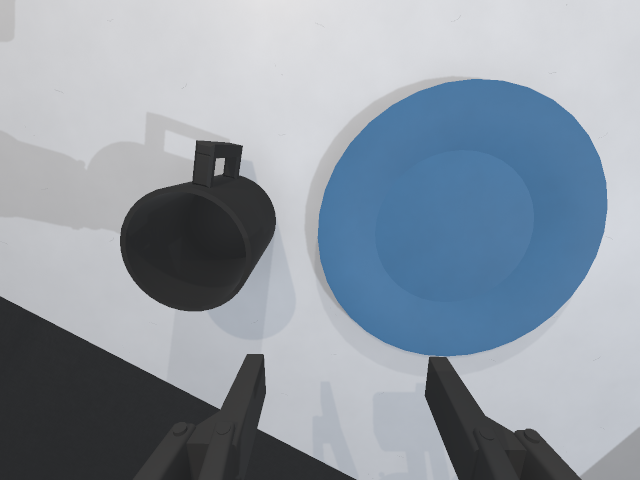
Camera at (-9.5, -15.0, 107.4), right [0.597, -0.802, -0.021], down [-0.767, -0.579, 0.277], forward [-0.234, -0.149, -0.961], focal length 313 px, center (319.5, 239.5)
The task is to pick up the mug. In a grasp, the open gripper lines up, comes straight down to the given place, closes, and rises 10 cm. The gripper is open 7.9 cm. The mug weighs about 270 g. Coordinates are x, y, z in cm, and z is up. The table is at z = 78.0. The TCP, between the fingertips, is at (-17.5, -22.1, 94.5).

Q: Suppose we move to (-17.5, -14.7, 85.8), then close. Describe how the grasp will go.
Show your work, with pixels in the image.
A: Open fingertips: (202, 239) and (311, 240)
Their height above the table: 7.8 cm
Way in: clear.
The fingers overlap it by 2.4 cm from their tips.
Width at the pads: 0.5 cm
Once gripped, the pads press on it about 5° from head-on.
Weight: about 270 g
Center of mass: (217, 223), 3.9 cm horizontally from the middle of where it's gripped
The pads can hold that.
Answer: It's held firmly, and lifts cleanly.
